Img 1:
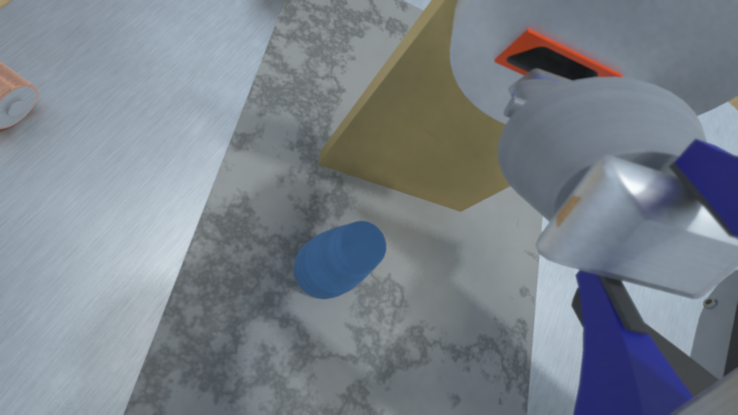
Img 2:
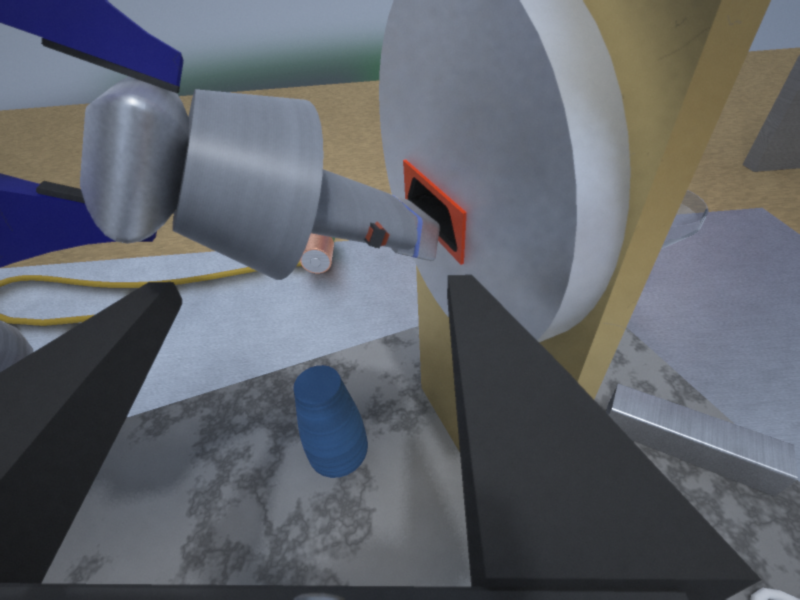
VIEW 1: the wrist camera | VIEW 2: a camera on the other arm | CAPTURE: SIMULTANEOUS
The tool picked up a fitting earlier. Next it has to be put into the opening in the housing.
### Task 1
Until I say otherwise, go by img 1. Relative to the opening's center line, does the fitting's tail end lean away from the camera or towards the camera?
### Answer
towards
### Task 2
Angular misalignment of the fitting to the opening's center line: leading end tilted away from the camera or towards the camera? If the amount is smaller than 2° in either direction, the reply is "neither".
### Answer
away
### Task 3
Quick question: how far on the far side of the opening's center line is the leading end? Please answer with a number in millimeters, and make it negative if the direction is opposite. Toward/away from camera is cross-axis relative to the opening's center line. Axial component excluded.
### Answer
4
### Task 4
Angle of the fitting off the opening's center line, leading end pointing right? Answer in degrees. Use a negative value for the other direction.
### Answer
-17
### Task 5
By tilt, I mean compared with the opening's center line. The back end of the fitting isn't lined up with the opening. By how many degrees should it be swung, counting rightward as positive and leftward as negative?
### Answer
-17°
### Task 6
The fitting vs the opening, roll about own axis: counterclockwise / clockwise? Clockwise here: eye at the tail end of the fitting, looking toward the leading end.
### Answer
counterclockwise
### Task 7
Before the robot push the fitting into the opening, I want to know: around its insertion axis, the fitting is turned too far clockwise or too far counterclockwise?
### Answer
Too far counterclockwise
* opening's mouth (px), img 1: (557, 69)
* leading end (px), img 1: (555, 89)
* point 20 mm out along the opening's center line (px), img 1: (556, 120)
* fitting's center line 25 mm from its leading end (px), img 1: (580, 126)
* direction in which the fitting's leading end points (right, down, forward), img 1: [0.00, -0.63, 0.78]
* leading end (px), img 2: (417, 226)
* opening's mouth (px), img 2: (430, 209)
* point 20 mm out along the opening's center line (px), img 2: (369, 226)
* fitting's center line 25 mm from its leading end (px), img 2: (343, 205)
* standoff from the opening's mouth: 5 mm
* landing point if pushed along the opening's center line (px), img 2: (433, 221)
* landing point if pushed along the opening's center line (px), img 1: (555, 77)
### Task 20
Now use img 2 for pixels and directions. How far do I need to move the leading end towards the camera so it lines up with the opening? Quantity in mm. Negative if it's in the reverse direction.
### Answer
0
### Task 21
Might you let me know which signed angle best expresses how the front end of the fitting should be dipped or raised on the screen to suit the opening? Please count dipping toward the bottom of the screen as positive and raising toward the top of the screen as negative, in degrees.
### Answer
-27°
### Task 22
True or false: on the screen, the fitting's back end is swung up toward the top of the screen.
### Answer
True
